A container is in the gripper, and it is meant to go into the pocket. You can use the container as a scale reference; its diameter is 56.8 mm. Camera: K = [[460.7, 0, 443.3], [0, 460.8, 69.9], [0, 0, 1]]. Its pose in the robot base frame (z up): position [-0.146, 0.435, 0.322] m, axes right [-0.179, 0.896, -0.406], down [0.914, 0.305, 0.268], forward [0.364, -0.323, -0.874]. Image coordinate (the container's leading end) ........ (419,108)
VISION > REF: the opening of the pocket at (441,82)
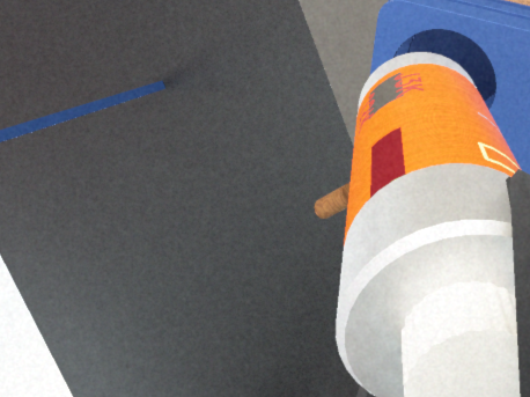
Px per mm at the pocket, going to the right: 1.8
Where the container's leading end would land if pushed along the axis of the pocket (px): (439,81)
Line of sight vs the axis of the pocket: 25 deg
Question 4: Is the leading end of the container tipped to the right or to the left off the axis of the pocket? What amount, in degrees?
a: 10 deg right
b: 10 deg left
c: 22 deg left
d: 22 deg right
c
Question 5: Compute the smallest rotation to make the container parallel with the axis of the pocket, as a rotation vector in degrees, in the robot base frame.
[21, 4, -1]
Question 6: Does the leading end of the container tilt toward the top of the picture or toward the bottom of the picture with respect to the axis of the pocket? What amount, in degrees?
0 deg
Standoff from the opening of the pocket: 37.8 mm
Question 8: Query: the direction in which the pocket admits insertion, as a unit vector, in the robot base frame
[0.00, -0.18, -0.98]
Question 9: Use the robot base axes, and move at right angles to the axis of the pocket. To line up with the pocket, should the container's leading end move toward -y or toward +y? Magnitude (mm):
+y, 1.5 mm
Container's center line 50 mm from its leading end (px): (430,162)
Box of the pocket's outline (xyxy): [389, 29, 496, 132]
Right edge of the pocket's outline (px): (496,87)
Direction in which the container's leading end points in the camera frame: [-0.13, -0.33, 0.93]
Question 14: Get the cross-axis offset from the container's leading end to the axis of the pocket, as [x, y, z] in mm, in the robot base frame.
[0.6, 1.5, -0.3]
